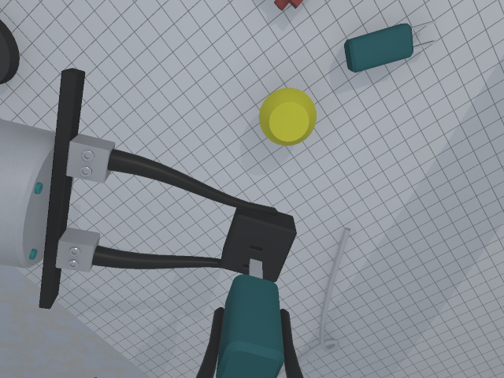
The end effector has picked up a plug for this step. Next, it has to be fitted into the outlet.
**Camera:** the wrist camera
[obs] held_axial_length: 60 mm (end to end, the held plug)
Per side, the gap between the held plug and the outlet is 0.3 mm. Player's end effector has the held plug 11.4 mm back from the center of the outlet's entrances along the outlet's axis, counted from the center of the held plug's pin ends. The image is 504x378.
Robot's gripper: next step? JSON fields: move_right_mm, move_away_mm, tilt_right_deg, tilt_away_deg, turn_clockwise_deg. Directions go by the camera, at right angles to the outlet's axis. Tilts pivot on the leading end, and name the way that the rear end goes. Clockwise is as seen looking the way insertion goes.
{"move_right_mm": 0.0, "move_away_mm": 0.0, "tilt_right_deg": 0, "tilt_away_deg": 0, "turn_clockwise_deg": 0}

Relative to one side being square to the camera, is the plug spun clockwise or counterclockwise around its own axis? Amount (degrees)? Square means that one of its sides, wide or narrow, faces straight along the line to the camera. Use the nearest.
Clockwise, 16°

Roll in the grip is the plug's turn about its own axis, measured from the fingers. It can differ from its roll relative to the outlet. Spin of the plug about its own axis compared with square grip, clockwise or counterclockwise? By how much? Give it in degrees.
Clockwise, 17°

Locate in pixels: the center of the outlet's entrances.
(252, 258)

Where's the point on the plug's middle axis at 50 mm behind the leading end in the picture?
(250, 350)

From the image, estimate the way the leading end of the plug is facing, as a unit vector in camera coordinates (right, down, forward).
[0.02, -0.37, 0.93]

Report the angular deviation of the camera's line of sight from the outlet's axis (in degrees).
34°

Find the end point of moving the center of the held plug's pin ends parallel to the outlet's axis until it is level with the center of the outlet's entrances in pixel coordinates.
(252, 258)
